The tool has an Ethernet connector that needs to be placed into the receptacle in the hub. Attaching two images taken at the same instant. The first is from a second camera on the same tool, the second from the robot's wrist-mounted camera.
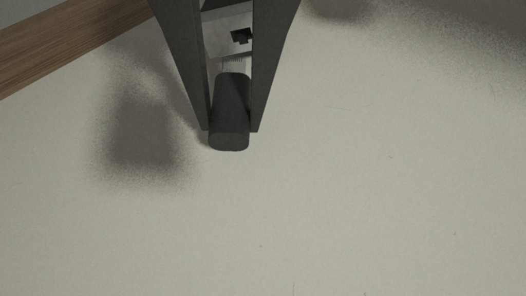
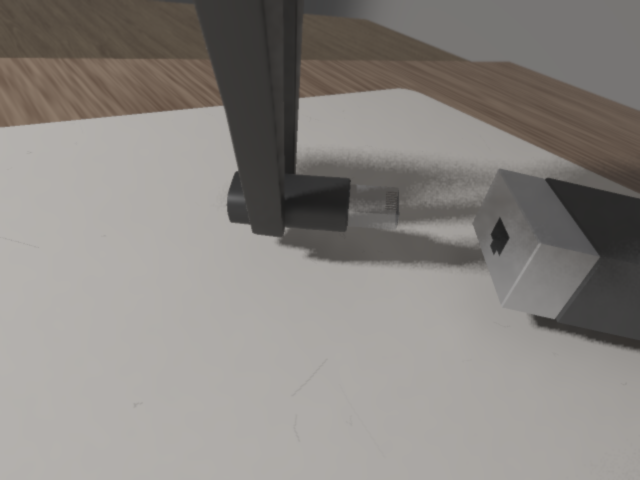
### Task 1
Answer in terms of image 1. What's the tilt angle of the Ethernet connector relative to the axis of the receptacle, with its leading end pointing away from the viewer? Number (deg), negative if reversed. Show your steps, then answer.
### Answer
If it were straight, the Ethernet connector would be seen about 30° from end-on
It's seen about 39° from end-on
Its rear end leans 39 - 30 = 9° away from the viewer, so its leading end points toward the viewer
Answer: -9
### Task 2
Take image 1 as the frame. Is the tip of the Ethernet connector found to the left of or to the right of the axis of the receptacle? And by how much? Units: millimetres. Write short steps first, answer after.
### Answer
Leading end at (234, 61), receptacle at (241, 34)
Gap along the axis ≈ 32.9 mm
Pushed straight in, it lands at (240, 32)
Its miss has a component of 1.7 px to the left
Scale that way ≈ 1.74 px/mm
Offset = 1.7 / 1.74 = 1.0 mm
Answer: Left, 1.0 mm
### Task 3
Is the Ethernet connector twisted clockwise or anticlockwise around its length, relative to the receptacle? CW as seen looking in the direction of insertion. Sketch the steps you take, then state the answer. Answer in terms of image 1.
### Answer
Across its leading end, its midline runs from (223, 61) to (246, 62)
Matched to the receptacle, that would run from (223, 63) to (245, 59)
So it's rolled about 16° clockwise
Answer: Clockwise
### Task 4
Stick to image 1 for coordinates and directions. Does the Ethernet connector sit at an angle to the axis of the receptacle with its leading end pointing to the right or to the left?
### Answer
Left
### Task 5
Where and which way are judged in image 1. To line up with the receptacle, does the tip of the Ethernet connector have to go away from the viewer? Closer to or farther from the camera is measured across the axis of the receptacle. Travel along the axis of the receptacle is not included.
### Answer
Yes
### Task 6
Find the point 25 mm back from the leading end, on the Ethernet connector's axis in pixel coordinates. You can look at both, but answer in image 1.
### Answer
(232, 97)
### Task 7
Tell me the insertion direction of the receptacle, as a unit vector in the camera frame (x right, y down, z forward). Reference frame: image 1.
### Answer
[0.03, -0.70, 0.71]
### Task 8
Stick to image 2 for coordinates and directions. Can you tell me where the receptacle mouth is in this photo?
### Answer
(499, 235)
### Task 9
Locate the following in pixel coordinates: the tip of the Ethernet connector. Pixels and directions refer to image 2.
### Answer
(397, 208)
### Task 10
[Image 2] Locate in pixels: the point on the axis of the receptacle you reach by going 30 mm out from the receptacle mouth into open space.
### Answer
(405, 214)
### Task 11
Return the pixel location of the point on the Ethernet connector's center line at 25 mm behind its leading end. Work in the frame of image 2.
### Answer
(316, 202)
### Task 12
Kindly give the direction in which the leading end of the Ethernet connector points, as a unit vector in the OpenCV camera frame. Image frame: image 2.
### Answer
[0.99, 0.08, -0.07]
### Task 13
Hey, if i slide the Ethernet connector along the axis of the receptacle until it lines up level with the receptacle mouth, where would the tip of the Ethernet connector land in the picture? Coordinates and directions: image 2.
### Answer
(501, 231)
